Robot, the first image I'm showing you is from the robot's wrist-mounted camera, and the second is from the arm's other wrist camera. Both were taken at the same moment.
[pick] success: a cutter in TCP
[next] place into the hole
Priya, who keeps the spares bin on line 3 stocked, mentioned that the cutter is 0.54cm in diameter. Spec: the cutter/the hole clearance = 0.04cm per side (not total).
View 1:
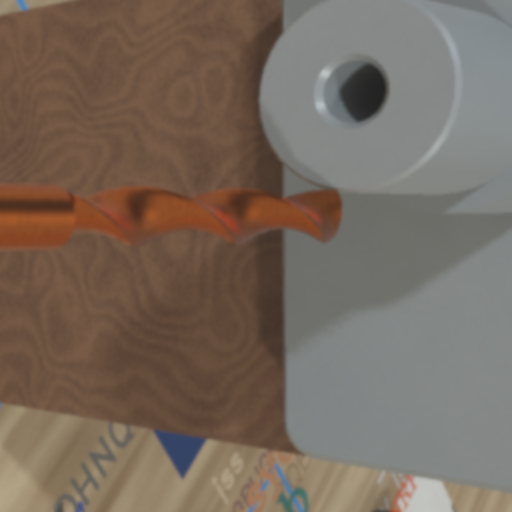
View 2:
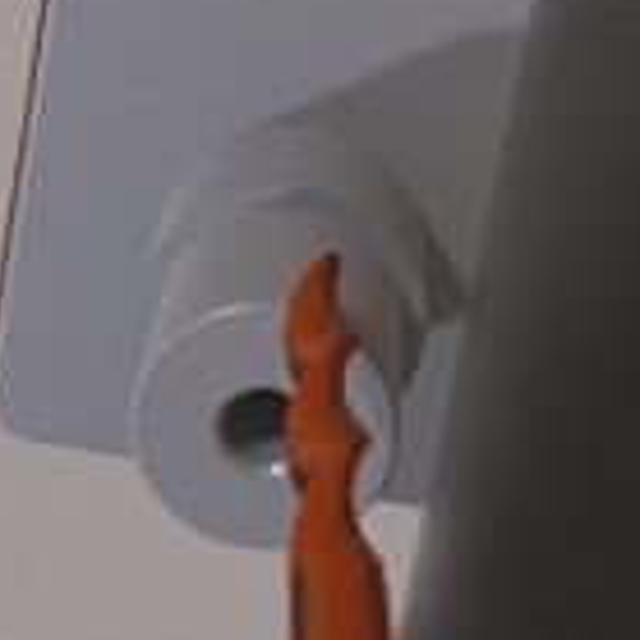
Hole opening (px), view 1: (350,91)
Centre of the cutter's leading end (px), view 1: (330,216)
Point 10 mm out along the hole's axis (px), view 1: (295,84)
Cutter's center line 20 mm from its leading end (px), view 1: (198,216)
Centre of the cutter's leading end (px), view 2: (320,283)
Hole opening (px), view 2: (264,430)
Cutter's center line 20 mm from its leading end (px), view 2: (328,423)
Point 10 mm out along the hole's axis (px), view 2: (252,503)
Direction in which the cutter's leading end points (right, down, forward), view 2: [-0.06, -0.21, 0.98]
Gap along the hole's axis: 0.3 mm
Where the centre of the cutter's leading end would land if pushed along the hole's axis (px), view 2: (320,282)
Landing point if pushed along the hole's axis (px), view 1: (331,216)
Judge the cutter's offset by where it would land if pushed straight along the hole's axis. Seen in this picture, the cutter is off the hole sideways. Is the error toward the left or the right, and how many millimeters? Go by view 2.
Toward the right, 2.6 mm
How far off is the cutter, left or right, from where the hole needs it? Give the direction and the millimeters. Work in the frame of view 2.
2.6 mm right
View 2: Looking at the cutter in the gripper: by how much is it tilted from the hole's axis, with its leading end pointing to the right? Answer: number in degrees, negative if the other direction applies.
-4
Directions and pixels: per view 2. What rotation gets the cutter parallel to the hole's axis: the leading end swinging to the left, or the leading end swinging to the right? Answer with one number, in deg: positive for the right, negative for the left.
4
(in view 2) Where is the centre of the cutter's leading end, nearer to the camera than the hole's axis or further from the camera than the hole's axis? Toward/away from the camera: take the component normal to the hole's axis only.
Nearer
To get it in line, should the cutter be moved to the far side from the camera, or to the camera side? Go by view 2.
To the far side from the camera, 12.3 mm.
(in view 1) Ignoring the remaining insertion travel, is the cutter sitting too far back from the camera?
Yes.
